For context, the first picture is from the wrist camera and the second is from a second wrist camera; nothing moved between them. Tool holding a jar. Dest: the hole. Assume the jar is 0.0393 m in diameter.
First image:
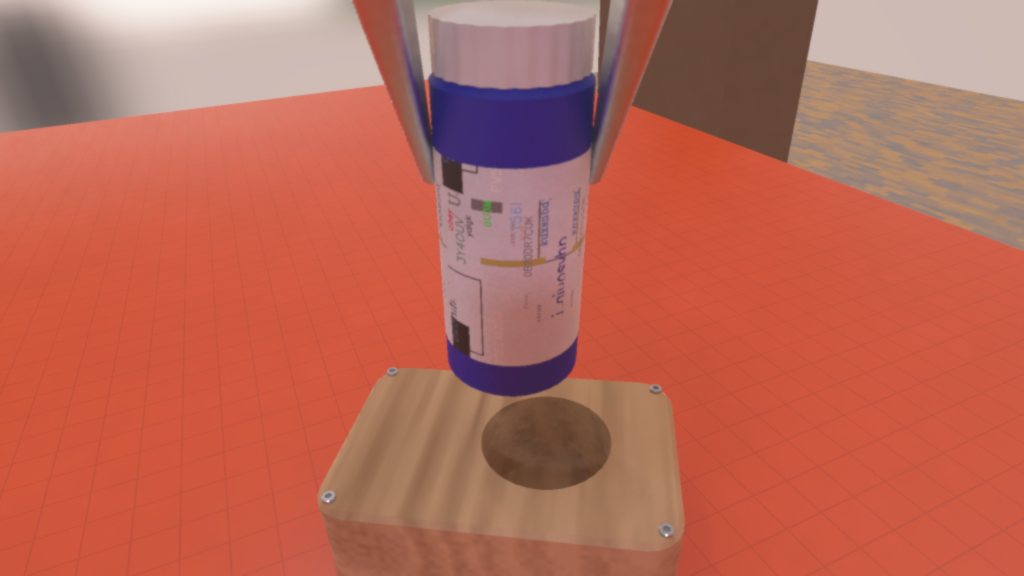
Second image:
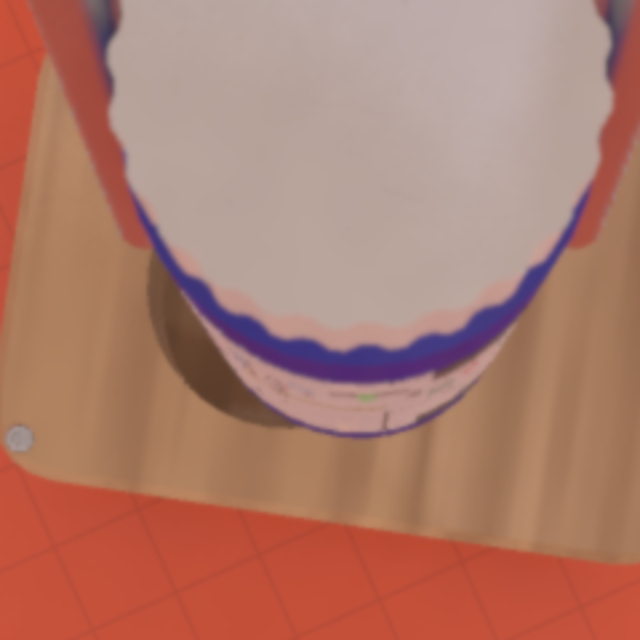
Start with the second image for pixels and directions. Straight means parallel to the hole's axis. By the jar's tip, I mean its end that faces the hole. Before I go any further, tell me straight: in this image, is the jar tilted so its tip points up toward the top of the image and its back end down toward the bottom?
No
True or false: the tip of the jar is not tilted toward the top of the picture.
True
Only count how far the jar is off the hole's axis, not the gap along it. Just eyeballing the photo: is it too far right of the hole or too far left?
It's too far right.
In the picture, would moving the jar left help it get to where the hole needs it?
Yes
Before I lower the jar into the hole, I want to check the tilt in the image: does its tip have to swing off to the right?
No
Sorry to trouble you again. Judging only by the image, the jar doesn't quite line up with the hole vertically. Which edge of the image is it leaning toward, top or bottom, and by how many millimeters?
Bottom, 4 mm
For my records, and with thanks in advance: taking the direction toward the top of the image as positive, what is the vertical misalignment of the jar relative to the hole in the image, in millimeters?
-4 mm
